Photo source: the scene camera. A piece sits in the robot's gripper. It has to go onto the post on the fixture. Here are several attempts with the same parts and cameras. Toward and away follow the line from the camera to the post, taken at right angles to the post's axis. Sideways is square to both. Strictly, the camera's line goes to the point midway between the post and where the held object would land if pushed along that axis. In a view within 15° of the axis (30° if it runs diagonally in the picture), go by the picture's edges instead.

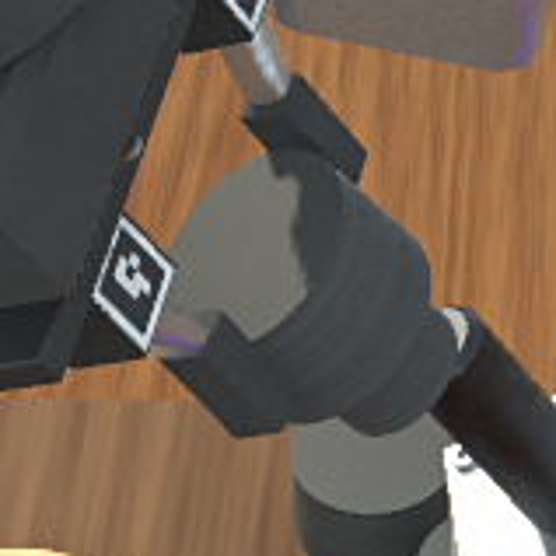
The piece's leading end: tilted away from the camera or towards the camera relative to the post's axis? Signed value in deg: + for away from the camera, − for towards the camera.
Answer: 0
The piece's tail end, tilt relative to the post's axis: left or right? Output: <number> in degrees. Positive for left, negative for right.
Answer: 6
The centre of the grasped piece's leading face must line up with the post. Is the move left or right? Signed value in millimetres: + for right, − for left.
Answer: 7.7
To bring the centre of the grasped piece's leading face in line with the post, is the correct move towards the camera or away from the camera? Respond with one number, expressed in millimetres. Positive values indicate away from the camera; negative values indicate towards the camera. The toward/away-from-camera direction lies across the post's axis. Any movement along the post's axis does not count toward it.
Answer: 11.5
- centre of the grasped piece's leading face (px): [399, 372]

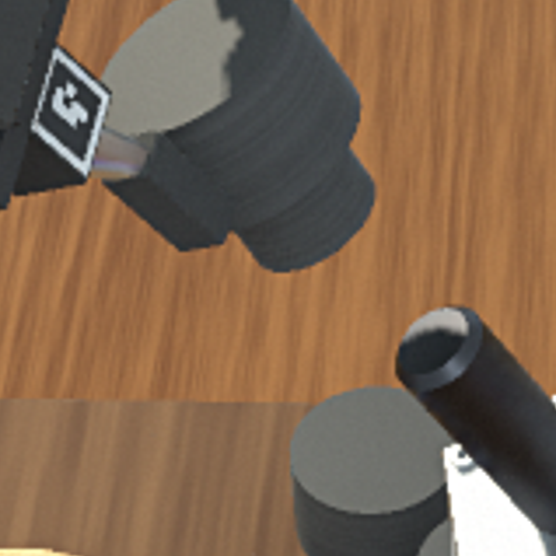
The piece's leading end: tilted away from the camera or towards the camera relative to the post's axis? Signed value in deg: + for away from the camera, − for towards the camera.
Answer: -5
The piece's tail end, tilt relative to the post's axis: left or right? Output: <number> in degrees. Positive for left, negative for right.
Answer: -5
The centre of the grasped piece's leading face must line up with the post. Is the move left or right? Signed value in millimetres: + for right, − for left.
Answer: 1.1
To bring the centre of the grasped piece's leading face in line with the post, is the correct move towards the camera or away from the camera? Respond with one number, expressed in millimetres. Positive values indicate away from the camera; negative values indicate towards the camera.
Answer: -16.4
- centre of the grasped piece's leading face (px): [315, 220]
